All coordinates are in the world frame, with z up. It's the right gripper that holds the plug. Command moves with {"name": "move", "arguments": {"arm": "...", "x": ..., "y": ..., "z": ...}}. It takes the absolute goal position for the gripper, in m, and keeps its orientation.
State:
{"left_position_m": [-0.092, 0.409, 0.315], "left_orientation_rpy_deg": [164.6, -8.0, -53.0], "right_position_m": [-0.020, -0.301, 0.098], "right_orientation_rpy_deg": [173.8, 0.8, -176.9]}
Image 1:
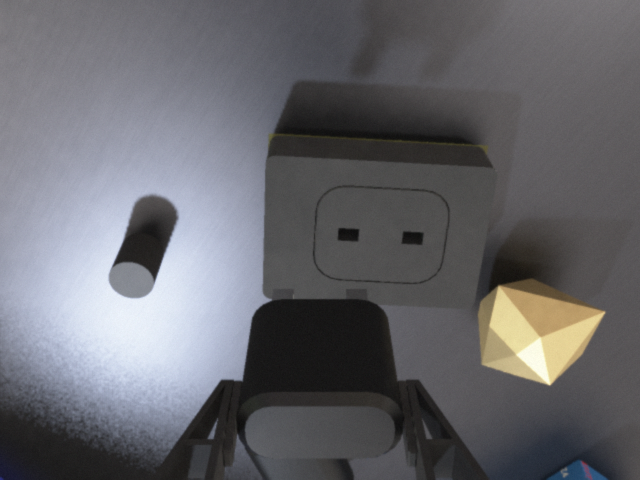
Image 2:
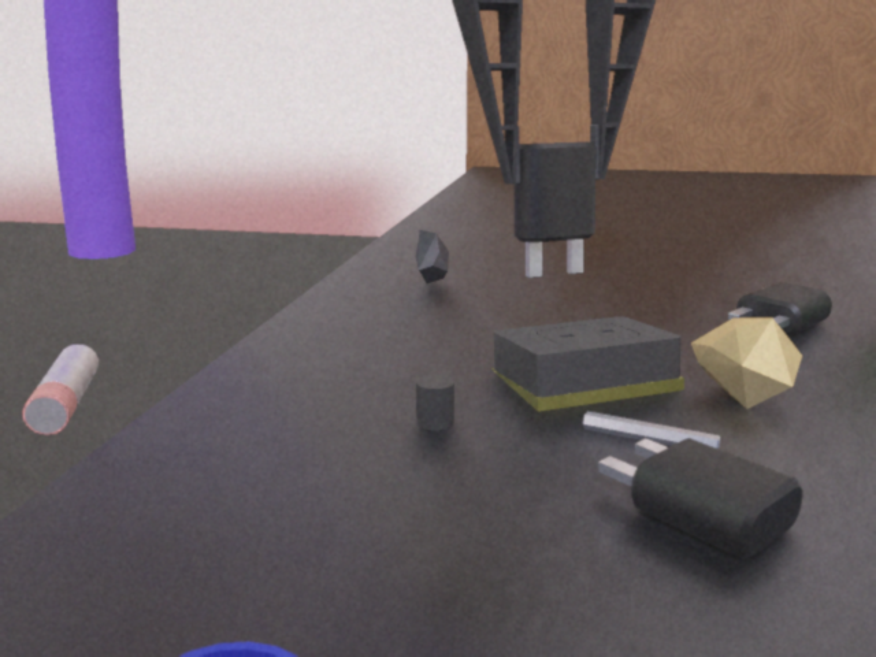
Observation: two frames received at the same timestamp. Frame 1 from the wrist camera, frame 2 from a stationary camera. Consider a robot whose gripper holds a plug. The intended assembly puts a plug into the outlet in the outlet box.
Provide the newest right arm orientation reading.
[173.8, 0.8, -176.9]
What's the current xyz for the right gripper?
[-0.020, -0.301, 0.098]
